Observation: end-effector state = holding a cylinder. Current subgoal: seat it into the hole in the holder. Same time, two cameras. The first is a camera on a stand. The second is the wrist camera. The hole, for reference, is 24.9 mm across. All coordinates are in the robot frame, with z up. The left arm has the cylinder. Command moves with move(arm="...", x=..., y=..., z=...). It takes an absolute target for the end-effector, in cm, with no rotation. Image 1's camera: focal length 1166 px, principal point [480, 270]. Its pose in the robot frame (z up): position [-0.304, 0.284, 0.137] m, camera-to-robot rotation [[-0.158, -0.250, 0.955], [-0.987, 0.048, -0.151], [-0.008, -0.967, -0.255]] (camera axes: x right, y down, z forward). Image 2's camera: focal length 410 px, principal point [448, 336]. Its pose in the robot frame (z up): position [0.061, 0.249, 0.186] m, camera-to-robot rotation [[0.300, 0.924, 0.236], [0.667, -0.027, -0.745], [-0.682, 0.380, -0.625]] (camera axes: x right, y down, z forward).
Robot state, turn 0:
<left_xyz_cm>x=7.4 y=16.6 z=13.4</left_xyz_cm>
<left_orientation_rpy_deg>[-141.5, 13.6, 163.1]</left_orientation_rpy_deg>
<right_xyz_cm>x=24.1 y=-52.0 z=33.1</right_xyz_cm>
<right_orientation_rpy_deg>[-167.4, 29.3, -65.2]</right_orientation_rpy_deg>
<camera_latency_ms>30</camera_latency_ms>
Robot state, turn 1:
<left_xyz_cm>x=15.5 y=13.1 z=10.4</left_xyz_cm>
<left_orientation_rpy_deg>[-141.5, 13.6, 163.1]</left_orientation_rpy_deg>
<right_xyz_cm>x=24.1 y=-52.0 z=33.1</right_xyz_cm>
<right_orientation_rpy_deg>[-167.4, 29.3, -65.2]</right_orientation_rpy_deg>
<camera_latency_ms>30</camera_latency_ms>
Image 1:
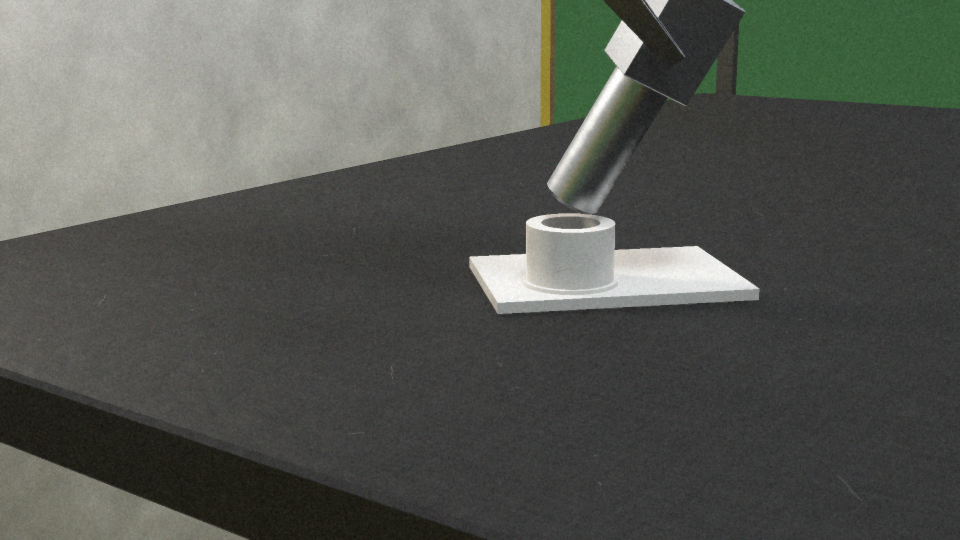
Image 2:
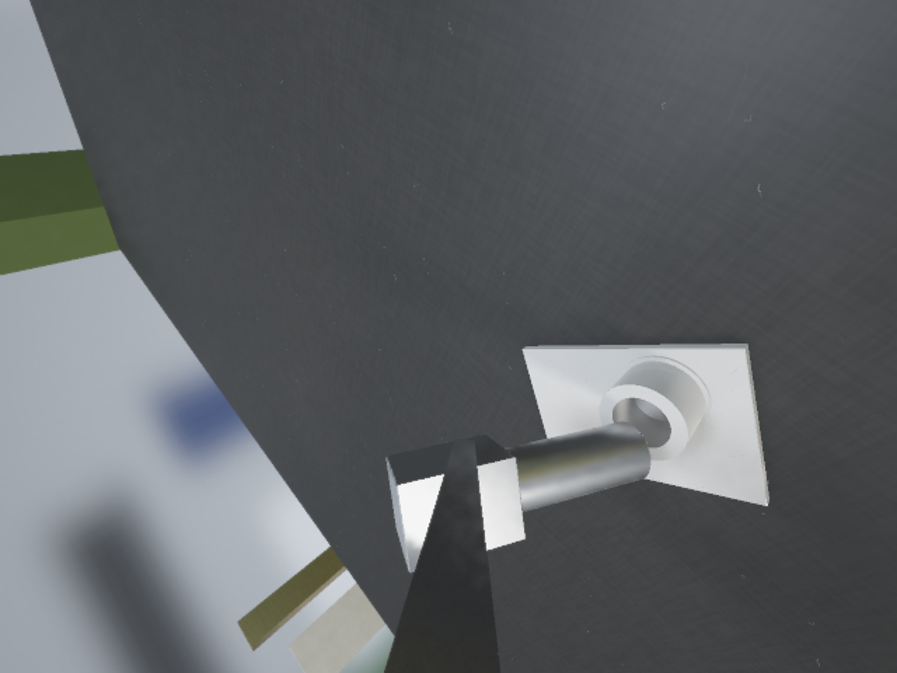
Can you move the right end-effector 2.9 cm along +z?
move(arm="right", x=24.1, y=-52.0, z=36.0)
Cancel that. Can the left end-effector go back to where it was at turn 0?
move(arm="left", x=7.4, y=16.6, z=13.4)
